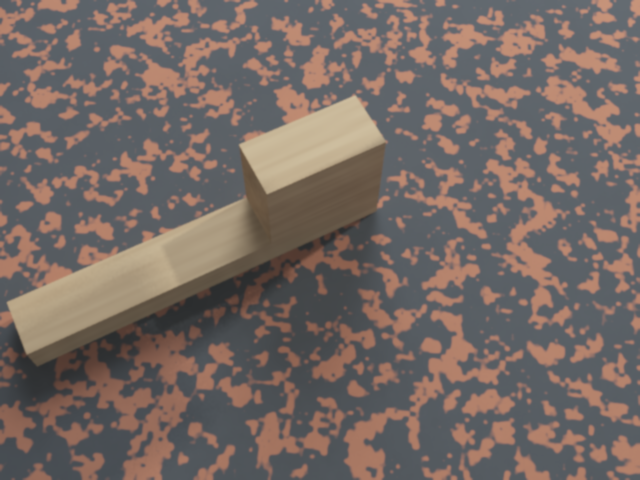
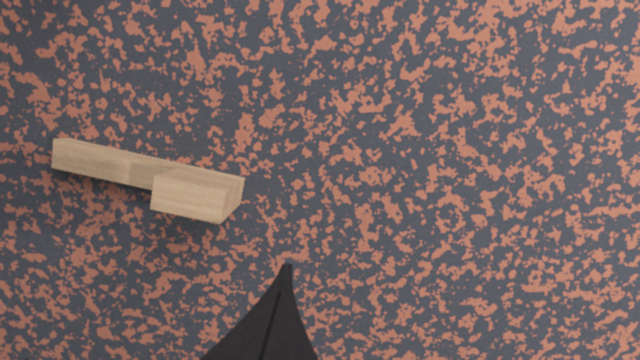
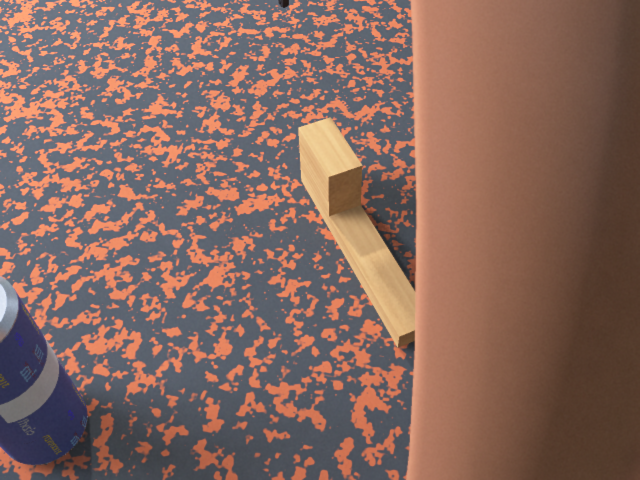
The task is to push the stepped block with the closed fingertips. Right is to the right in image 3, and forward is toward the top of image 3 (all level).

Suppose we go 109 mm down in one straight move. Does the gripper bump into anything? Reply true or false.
false
